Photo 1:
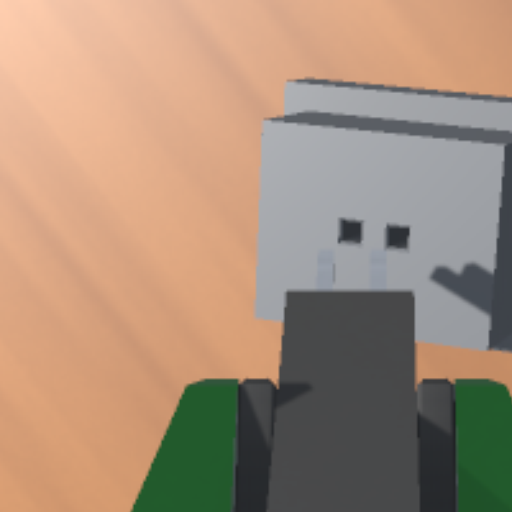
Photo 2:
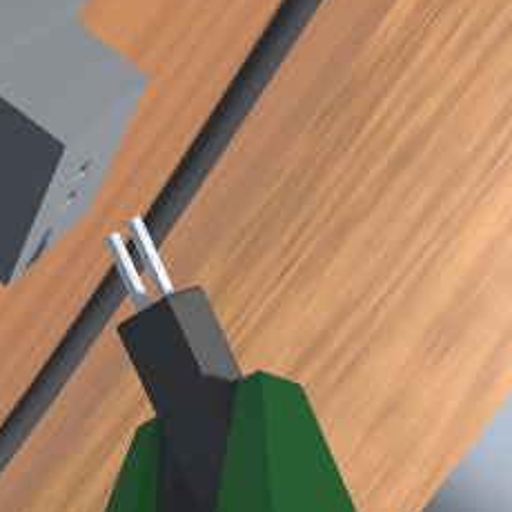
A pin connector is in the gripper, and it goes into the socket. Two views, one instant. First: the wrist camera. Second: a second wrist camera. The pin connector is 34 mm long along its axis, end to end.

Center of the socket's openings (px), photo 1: (374,235)
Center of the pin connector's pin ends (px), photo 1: (352,256)
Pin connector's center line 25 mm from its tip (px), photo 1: (345,489)
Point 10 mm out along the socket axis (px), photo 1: (321,257)
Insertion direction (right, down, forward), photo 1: [0.34, -0.27, 0.90]
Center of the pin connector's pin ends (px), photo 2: (121,227)
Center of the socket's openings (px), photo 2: (77,184)
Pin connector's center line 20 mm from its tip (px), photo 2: (213,427)
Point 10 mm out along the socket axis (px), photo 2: (166,250)
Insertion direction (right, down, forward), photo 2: [-0.80, -0.59, -0.05]
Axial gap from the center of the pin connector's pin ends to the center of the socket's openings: 6 mm
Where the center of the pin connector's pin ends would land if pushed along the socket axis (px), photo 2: (72,190)
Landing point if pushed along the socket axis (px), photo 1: (380,244)
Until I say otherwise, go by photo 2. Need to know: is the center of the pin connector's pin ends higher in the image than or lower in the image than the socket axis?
Lower
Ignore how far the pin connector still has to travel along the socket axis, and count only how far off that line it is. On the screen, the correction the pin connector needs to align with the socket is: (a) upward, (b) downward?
(a) upward
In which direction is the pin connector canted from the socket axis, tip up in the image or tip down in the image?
Up
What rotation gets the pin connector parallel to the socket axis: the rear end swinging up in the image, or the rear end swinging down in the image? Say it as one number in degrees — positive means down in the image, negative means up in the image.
-28.7
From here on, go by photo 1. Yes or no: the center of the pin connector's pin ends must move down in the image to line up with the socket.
No
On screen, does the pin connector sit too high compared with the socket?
No
